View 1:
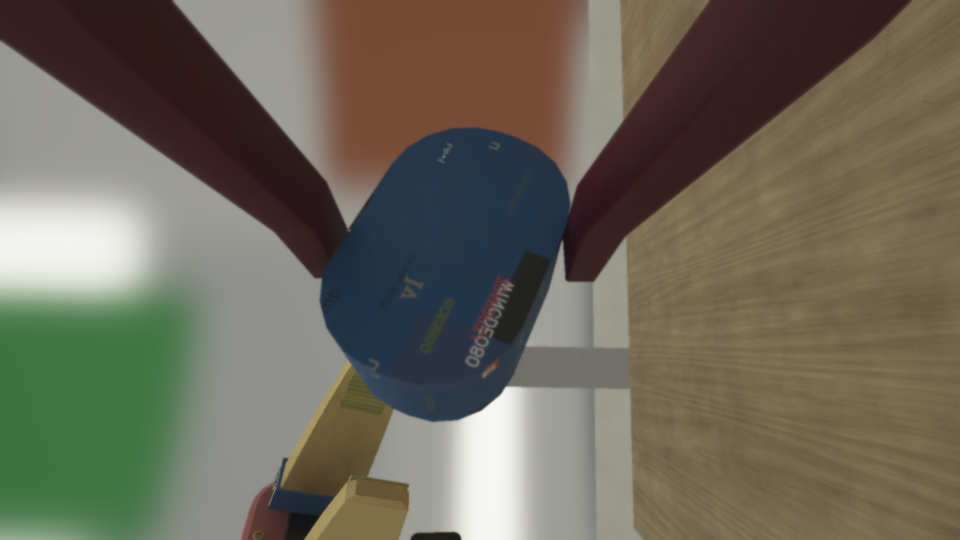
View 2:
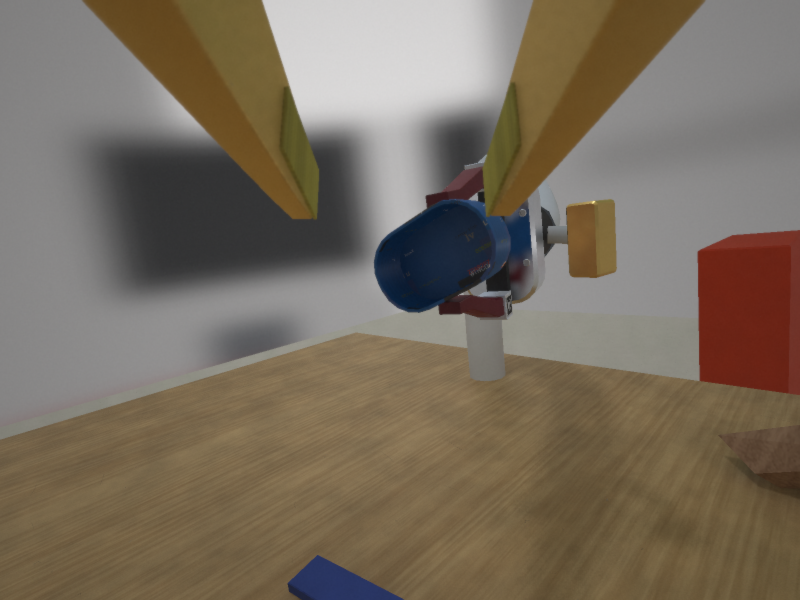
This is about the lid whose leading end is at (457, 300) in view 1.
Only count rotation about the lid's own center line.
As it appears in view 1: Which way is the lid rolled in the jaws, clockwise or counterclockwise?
clockwise
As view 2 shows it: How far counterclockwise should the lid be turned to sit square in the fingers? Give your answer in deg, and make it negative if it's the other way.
-22.9
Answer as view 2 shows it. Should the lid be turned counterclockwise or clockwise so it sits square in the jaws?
clockwise
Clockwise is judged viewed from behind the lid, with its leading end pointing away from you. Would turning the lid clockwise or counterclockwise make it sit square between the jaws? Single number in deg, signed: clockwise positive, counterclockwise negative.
-22.9
